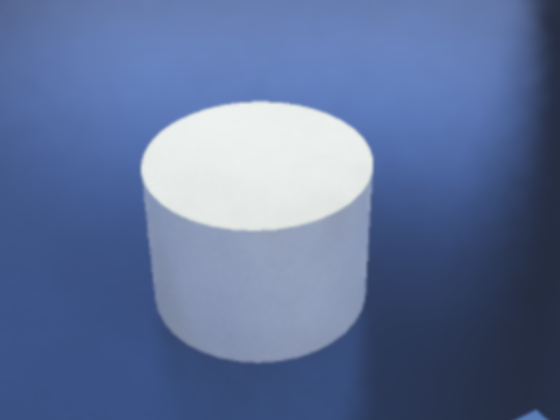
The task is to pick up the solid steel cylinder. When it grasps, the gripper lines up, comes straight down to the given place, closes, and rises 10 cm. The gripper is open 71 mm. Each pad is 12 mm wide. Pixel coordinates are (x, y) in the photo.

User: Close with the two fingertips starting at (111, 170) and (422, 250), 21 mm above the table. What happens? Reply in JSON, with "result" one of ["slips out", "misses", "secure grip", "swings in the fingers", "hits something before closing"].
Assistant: {"result": "secure grip"}
